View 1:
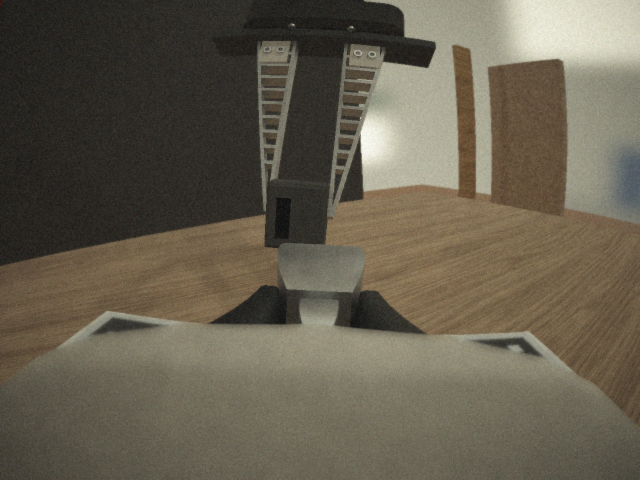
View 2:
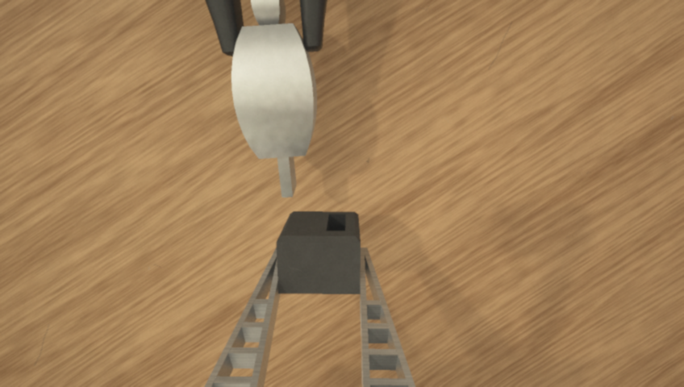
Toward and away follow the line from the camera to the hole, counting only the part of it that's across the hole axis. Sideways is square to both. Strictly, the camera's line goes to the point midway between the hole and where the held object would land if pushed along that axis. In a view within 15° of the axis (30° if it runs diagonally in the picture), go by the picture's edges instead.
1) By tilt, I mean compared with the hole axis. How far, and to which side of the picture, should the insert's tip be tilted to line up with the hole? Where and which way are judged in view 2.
3.9° to the left

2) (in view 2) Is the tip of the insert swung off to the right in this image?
Yes.

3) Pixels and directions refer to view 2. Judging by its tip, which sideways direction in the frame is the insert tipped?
Right

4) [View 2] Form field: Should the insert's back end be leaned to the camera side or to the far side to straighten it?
The back end should be leaned 1.9° to the far side.

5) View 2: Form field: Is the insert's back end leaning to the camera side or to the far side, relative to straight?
The back end leans 1.9° to the camera side.

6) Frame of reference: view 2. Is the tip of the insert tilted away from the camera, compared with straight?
Yes

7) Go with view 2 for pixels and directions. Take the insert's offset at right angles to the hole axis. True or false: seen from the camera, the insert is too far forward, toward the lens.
False

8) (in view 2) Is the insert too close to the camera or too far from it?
Too far

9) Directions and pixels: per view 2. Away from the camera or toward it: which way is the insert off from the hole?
away

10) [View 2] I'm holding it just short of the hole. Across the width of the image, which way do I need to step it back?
To the right.
